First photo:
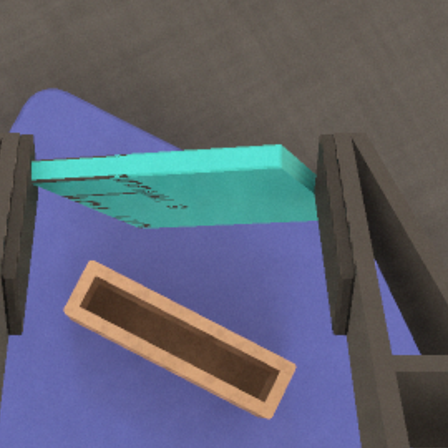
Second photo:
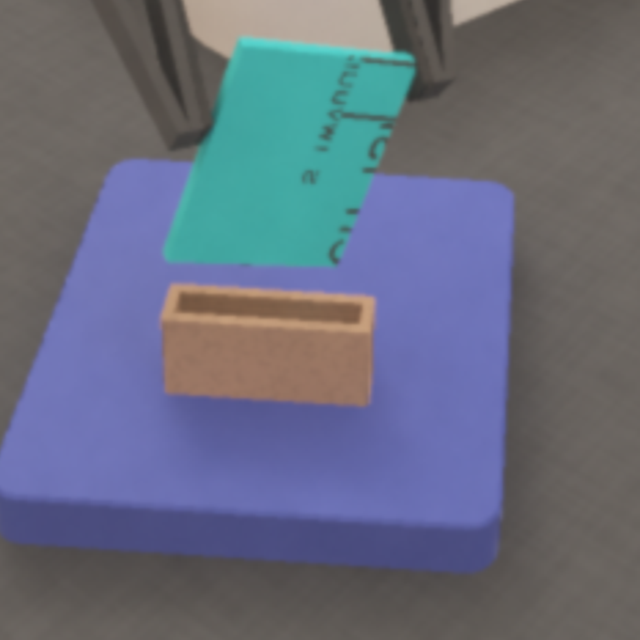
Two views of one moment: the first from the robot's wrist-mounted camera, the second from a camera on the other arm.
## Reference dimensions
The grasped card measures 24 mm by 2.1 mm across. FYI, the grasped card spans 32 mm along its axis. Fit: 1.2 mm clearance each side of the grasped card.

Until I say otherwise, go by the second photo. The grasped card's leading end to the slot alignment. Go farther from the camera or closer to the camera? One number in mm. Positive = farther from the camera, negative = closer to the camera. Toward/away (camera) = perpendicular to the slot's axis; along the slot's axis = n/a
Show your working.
Bottom at (251, 260), slot at (269, 307)
Gap along the axis ≈ 20.5 mm
Pushed straight in, it lands at (253, 380)
Its miss has a component of 71.5 px closer to the camera
Scale that way ≈ 5.03 px/mm
Offset = 71.5 / 5.03 = 14.2 mm
Final answer: 14.2
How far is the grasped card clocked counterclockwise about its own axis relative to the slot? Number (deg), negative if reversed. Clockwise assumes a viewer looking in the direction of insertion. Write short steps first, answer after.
Across its bottom, its midline runs from (164, 257) to (334, 263)
Matched to the slot, that would run from (162, 231) to (339, 289)
So it's rolled about 27° counterclockwise
Final answer: 27
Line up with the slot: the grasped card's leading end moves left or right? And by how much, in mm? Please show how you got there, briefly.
Bottom at (251, 260), slot at (269, 307)
Gap along the axis ≈ 20.5 mm
Pushed straight in, it lands at (253, 380)
Its miss has a component of 16.3 px left
Scale that way ≈ 7.3 px/mm
Offset = 16.3 / 7.3 = 2.2 mm
Final answer: 2.2 mm right
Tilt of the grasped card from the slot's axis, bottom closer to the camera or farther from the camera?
closer
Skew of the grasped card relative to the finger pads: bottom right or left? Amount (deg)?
18 degrees left
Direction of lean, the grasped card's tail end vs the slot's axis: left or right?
right
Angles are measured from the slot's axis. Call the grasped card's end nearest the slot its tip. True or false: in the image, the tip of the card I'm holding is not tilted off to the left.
False
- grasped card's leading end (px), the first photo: (241, 215)
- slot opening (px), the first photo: (179, 338)
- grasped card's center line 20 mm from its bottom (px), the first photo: (189, 185)
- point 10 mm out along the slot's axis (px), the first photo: (181, 334)
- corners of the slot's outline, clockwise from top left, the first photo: (95, 275), (280, 370), (265, 402), (79, 306)
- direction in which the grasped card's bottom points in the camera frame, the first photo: [0.31, 0.20, 0.93]
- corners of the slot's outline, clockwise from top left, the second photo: (179, 291), (363, 303), (359, 324), (173, 312)
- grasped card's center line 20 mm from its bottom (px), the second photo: (300, 131)
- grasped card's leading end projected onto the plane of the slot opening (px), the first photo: (229, 237)
